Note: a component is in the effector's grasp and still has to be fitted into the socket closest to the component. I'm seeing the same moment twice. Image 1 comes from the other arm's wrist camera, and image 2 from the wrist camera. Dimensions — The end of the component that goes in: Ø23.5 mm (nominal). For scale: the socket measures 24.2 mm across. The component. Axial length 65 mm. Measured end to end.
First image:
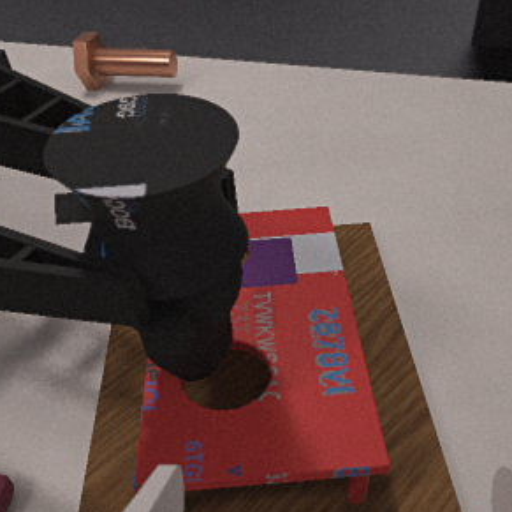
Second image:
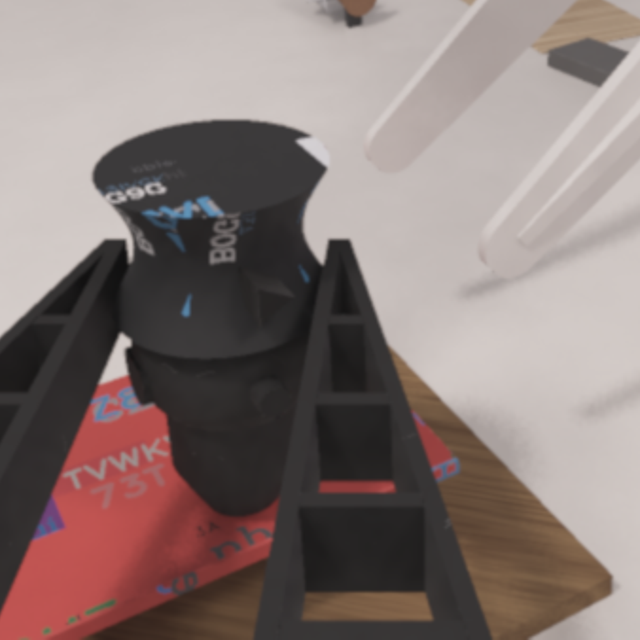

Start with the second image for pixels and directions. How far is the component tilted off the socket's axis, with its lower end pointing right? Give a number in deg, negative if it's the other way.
-2.4
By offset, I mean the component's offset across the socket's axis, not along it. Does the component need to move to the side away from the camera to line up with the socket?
Yes
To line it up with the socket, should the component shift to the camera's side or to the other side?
the other side
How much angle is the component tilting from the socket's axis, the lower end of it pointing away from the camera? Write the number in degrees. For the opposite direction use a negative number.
-0.9
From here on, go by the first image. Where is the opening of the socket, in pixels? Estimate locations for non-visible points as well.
(226, 373)
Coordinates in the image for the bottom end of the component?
(194, 361)
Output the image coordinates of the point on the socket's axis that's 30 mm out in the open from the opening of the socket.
(212, 288)
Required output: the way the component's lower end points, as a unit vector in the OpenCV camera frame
[0.04, 0.63, 0.78]
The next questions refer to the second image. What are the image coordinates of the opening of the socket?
(249, 454)
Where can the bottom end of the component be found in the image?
(243, 490)
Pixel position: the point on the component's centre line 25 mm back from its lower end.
(232, 376)
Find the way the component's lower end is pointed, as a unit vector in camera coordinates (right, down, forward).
[-0.01, 0.90, 0.44]
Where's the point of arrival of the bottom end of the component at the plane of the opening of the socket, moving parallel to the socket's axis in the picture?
(243, 492)
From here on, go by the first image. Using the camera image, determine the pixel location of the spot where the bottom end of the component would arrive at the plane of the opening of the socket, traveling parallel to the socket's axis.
(194, 362)
